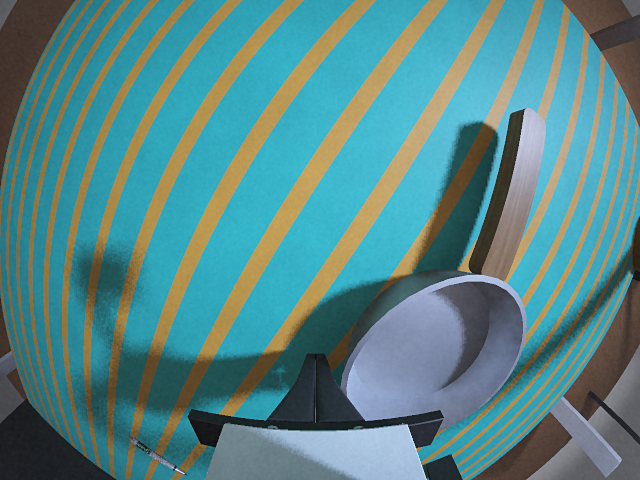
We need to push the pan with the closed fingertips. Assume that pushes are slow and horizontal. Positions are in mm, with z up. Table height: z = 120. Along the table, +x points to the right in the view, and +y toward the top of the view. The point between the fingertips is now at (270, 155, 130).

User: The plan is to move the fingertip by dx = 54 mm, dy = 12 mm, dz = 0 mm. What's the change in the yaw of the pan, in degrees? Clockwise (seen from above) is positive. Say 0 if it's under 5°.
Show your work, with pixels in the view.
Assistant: The push goes from (315, 355) to (401, 336).
In the view, it goes mostly right.
The center of mass is at (438, 342).
The push's line passes above the center of mass.
Pushing right, above the center of mass, turns it clockwise.
Answer: 7

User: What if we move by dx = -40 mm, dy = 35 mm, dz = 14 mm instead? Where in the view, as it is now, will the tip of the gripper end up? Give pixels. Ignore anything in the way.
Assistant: (241, 317)

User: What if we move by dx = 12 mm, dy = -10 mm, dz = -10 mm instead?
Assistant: (333, 357)
